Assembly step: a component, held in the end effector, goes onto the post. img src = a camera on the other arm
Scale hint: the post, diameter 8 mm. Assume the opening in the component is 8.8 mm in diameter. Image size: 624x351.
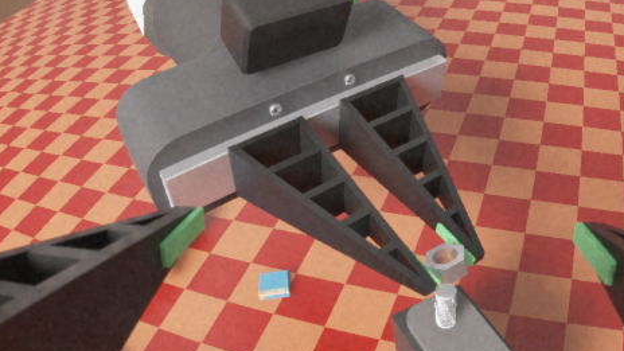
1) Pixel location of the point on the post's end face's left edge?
[434, 290]

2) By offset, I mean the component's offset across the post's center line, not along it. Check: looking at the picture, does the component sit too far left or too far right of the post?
Too far right

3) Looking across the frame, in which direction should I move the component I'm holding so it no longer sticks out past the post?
To the left.

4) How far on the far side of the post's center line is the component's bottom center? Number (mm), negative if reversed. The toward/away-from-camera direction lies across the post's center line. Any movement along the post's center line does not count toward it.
-1.7

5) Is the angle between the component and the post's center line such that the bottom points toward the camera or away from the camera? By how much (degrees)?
Toward, 10 degrees

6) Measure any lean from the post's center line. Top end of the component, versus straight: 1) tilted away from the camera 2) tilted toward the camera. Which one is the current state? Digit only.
1

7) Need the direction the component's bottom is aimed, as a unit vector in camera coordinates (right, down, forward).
[0.26, 0.85, 0.45]

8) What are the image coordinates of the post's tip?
[445, 290]

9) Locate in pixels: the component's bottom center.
[449, 271]

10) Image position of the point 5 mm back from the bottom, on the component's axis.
[446, 259]

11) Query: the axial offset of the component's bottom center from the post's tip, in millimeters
12.4 mm

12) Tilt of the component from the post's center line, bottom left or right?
Right

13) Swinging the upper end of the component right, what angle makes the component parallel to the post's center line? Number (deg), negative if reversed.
+12
